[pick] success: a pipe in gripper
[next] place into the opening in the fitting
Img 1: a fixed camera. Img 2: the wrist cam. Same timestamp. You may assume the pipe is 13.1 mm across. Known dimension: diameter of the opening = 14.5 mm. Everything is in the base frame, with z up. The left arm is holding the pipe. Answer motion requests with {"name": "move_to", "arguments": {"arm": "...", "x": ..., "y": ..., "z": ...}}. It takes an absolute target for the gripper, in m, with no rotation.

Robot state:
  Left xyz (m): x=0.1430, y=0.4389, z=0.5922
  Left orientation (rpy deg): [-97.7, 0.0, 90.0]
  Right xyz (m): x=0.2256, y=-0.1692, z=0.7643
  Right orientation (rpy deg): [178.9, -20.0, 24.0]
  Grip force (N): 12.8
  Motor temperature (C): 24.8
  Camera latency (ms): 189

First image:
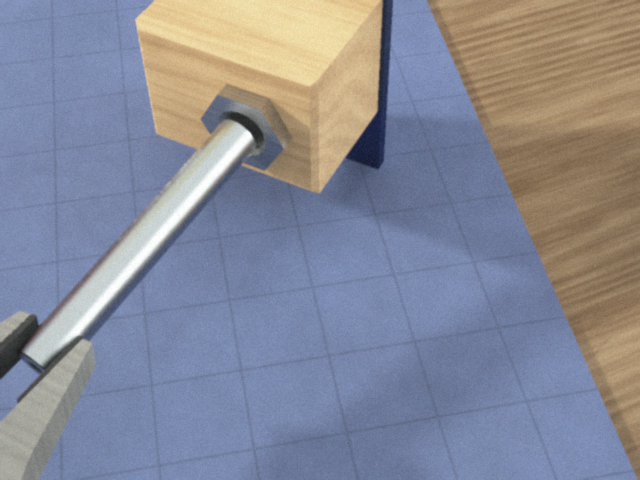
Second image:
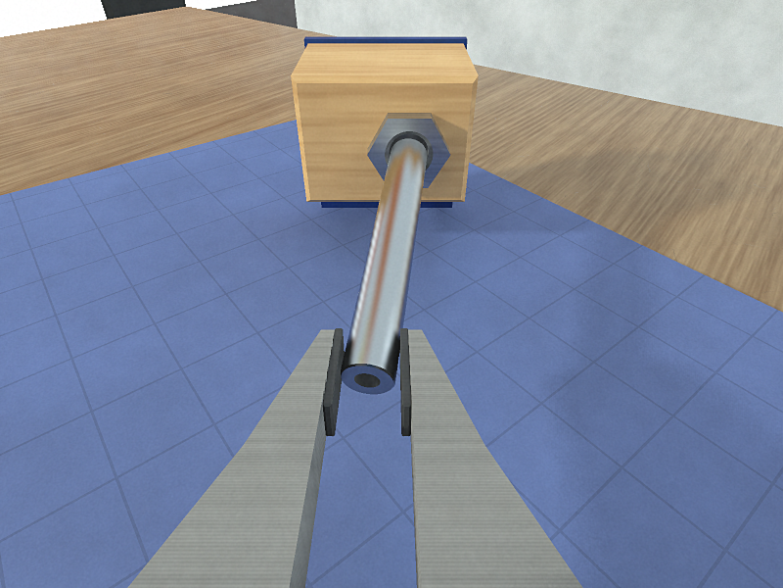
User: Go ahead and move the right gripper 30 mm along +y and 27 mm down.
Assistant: {"name": "move_to", "arguments": {"arm": "right", "x": 0.2256, "y": -0.1392, "z": 0.7373}}

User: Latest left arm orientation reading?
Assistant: [-97.7, 0.0, 90.0]
